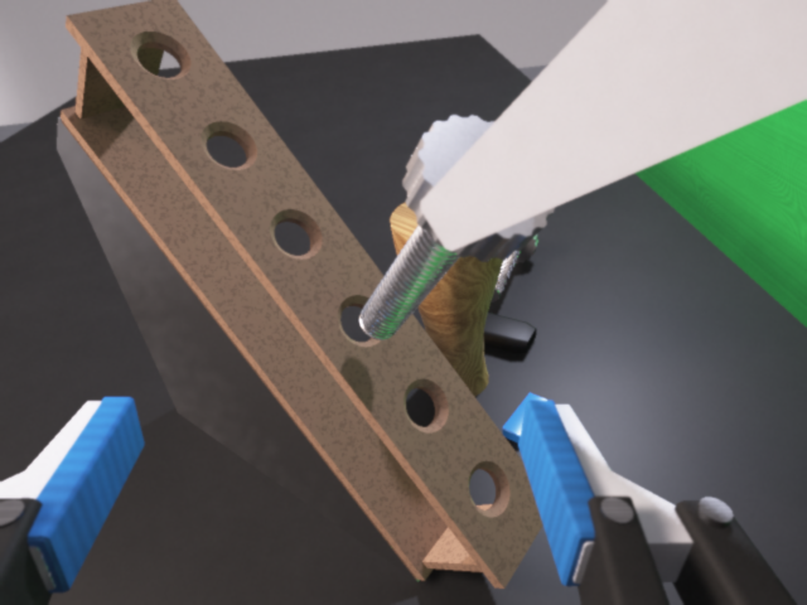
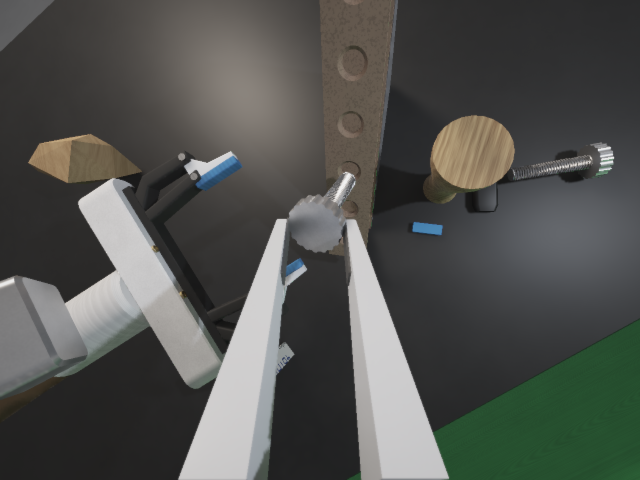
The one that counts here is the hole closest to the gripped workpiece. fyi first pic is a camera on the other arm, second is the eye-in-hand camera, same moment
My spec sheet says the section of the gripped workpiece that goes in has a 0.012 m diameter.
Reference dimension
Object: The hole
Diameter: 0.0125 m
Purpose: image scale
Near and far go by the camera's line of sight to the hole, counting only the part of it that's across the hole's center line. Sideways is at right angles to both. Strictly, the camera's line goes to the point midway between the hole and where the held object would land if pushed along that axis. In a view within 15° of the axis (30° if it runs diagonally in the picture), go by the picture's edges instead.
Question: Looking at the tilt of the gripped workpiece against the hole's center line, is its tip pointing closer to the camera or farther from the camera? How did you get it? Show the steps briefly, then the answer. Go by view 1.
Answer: Tip at [378, 322]
30 mm back along its center line: [415, 272]
If it were straight, that would be at [436, 285]
The difference has a component of 8.9 px closer to the camera
At about 3.01 px/mm, that's 8.9 / 3.01 = 3.0 mm
Its back end leans asin(3.0 / 30) = 6° that way, so its tip points farther from the camera
Answer: Farther
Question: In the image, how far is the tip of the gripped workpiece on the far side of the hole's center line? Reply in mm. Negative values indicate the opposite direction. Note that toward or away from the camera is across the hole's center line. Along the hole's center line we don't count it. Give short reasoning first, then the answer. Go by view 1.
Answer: View 1: tip at [378, 322], hole at [362, 320]
View 2: tip at [347, 180], hole at [349, 171]
Let g be the gap along the axis, d the offset away from view 1's camera, and s the offset downward in view 1
s ≈ 3.0 mm
In view 1 it looks 3.6 mm out along the axis: 0.56 g + 0.83 d - 0.01 s = 3.6
In view 2 it looks 0.6 mm across the axis (right is positive): 0.99 d + 0.17 s = 0.6
Solving: g = 6.3 mm, d = 0.1 mm
Answer: 0.1
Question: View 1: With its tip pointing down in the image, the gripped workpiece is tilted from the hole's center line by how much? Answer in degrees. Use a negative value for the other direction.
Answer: 11
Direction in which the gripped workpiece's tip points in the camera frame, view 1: [-0.35, 0.44, 0.83]
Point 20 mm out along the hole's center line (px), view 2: [344, 187]
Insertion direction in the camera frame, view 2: [0.23, -0.68, 0.69]
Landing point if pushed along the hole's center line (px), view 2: [348, 175]
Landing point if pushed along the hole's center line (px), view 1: [368, 328]
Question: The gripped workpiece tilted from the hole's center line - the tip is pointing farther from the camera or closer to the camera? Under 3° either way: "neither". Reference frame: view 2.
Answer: Farther
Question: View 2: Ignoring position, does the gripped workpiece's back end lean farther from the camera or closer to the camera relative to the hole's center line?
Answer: Closer
